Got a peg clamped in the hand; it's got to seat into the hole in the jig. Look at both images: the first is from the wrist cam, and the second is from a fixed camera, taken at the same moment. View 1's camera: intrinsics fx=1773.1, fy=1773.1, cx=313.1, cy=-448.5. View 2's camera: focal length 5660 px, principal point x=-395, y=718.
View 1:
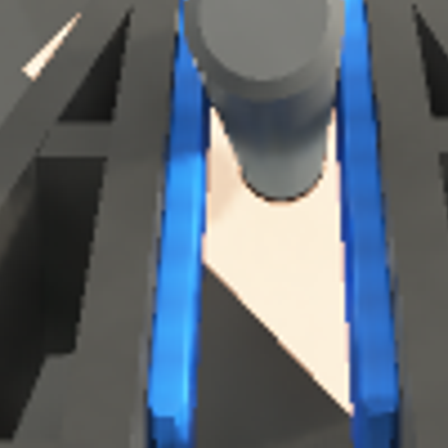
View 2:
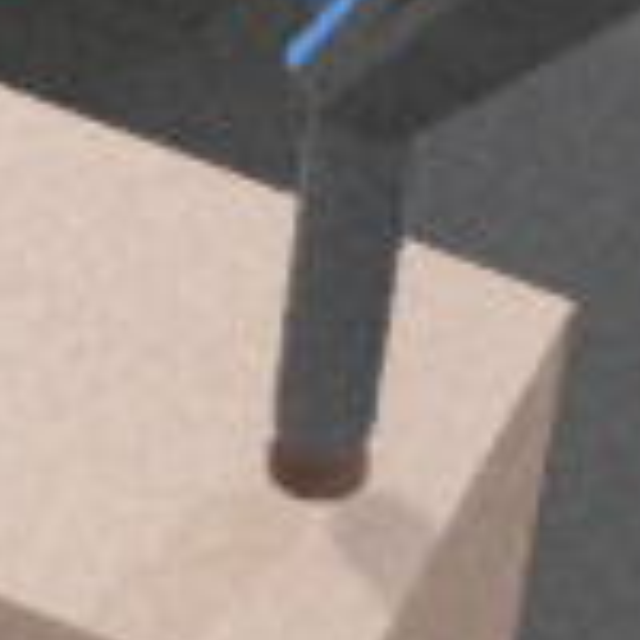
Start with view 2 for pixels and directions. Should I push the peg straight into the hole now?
Yes. It's lined up and straight, so guide it straight in.
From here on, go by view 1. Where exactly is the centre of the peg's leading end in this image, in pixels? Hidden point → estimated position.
x=281, y=152
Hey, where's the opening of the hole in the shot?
x=281, y=156
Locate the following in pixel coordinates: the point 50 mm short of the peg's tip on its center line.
x=269, y=59
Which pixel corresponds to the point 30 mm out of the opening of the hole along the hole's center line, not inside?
x=281, y=113
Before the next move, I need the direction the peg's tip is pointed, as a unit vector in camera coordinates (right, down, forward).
[-0.01, 0.39, 0.92]
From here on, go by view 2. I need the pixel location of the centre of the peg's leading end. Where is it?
x=321, y=425
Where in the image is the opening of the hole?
x=318, y=461
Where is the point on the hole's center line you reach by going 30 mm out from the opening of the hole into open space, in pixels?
x=360, y=127
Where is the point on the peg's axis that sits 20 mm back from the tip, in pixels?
x=352, y=206
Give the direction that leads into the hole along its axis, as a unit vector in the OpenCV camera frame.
[0.02, 0.59, 0.81]
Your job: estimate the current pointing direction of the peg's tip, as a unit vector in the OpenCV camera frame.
[0.02, 0.58, 0.81]
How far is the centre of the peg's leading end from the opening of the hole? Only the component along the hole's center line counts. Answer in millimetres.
3 mm
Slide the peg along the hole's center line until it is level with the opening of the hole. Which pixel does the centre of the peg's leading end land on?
x=317, y=461
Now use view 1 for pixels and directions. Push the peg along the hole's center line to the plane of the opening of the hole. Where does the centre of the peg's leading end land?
x=281, y=156
